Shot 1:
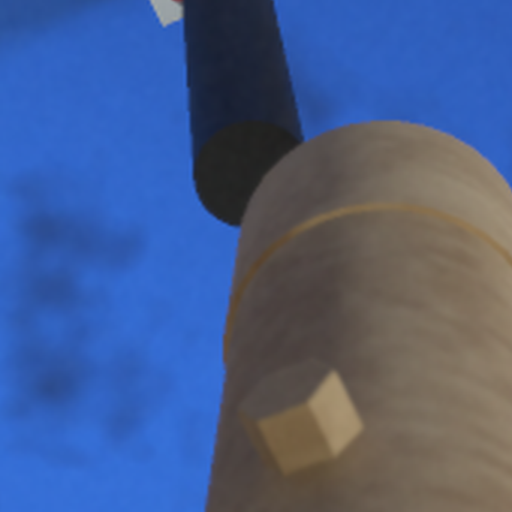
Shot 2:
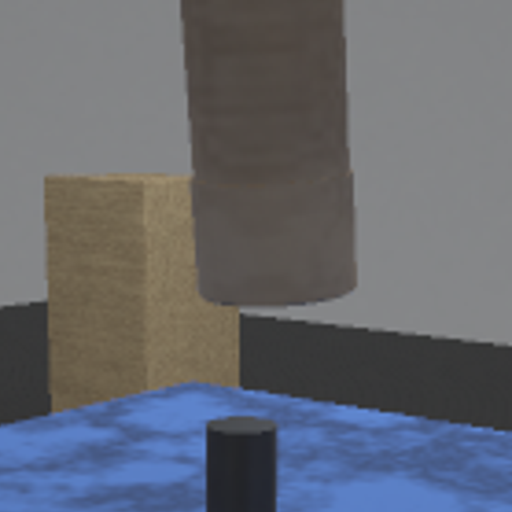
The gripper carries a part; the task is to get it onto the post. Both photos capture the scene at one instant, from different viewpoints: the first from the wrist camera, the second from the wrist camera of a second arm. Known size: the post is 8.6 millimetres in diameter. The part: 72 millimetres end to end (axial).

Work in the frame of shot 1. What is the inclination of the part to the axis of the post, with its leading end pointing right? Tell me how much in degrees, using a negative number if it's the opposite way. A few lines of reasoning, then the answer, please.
Leading end at [383, 255]
20 mm back along its center line: [386, 403]
If it were straight, that would be at [425, 403]
The difference has a component of 38.1 px left
At about 17.75 px/mm, that's 38.1 / 17.75 = 2.1 mm
Its rear end leans asin(2.1 / 20) = 6° that way, so its leading end points right
Answer: 6
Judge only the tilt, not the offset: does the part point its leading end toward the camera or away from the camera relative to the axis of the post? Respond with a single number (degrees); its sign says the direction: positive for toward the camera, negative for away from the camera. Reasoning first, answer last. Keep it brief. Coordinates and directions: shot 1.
If it were straight, the part would be seen about 26° from end-on
It's seen about 24° from end-on
Its rear end leans 26 - 24 = 2° toward the camera, so its leading end points away from the camera
Answer: -2
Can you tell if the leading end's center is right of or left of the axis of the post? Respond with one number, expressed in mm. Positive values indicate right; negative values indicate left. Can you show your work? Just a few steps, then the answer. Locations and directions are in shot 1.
Leading end at [383, 255], post at [252, 175]
Gap along the axis ≈ 15.3 mm
Pushed straight on, it lands at [358, 169]
Its miss has a component of 105.5 px right
Scale that way ≈ 13.57 px/mm
Offset = 105.5 / 13.57 = 7.8 mm
Answer: 7.8
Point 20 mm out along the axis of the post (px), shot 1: [269, 294]
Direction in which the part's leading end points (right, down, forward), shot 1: [0.00, -0.35, 0.94]
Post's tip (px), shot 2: [241, 424]
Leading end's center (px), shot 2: [277, 289]
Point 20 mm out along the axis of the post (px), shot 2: [242, 255]
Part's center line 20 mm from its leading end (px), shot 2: [268, 120]
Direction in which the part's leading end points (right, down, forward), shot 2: [0.05, 0.95, 0.32]
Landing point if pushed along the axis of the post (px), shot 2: [276, 412]
